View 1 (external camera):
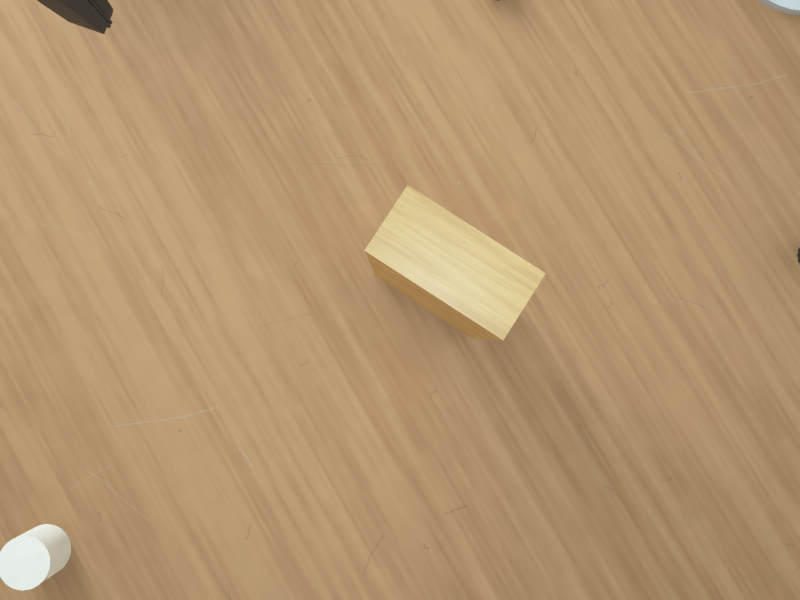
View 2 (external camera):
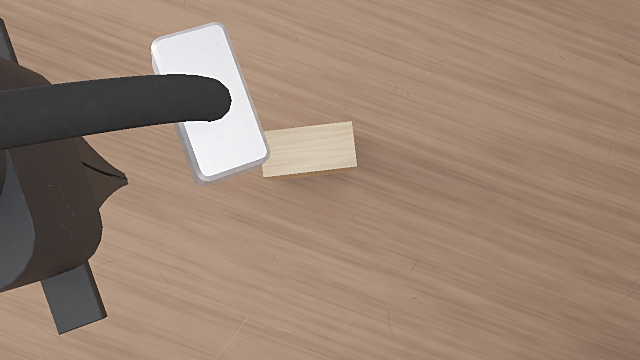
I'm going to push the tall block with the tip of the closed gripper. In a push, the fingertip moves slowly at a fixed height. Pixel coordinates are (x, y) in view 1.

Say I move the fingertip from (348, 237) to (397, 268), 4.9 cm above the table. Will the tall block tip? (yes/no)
no
